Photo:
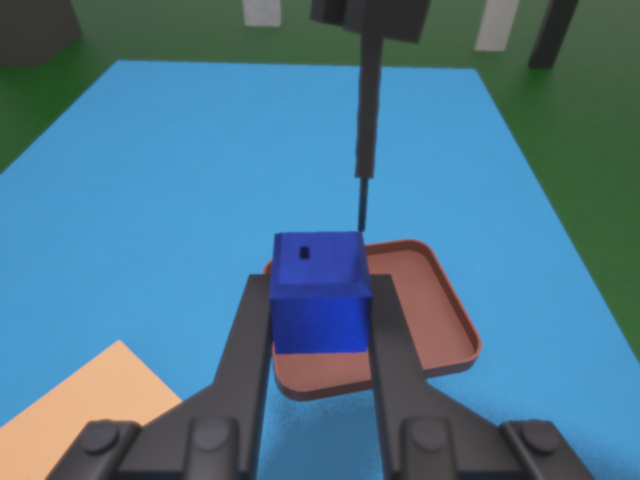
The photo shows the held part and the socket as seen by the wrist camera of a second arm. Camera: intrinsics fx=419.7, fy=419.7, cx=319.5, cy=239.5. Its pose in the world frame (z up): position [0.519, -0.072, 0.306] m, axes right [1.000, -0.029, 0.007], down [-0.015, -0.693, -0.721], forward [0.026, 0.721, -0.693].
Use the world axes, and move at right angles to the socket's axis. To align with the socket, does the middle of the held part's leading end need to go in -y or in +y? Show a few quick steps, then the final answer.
Move right ≈ -11.0 mm, along [1.00, -0.07, 0.01]
Move away from the camera ≈ -3.5 mm, along [0.07, 0.99, -0.07]
y: -11.0 × -0.07 + -3.5 × 0.99 = -2.7 mm
Final answer: -y

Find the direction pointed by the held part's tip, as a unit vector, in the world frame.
[0.00, -0.20, -0.98]

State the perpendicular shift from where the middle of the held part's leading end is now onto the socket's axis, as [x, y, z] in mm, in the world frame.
[-11.2, -2.7, 0.2]

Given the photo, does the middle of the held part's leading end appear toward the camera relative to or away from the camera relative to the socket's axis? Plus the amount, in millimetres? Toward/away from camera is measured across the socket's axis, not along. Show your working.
Tip at (361, 227), socket at (304, 252)
Gap along the axis ≈ 3.7 mm
Pushed straight in, it lands at (360, 242)
Its miss has a component of 11.6 px away from the camera
Scale that way ≈ 3.3 px/mm
Offset = 11.6 / 3.3 = 3.5 mm
Final answer: Away, 3.5 mm

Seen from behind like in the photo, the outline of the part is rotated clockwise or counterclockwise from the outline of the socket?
clockwise

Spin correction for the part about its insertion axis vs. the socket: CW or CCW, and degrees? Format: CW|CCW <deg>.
CCW 11

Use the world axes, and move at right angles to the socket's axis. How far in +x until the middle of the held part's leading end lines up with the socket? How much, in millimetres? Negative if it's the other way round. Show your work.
Move right ≈ -11.0 mm, along [1.00, -0.07, 0.01]
Move away from the camera ≈ -3.5 mm, along [0.07, 0.99, -0.07]
x: -11.0 × 1.0 + -3.5 × 0.07 = -11.2 mm
Final answer: -11.2

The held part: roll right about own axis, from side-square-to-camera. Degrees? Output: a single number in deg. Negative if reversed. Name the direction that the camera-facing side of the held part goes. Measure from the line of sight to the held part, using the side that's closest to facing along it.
-3

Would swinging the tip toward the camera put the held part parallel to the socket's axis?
No

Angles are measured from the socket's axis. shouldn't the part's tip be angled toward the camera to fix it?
no

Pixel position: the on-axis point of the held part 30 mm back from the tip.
(371, 62)

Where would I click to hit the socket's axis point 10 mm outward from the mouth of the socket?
(303, 210)

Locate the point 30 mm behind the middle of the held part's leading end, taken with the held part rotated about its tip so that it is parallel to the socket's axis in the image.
(375, 69)

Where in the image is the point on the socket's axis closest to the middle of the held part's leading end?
(304, 237)
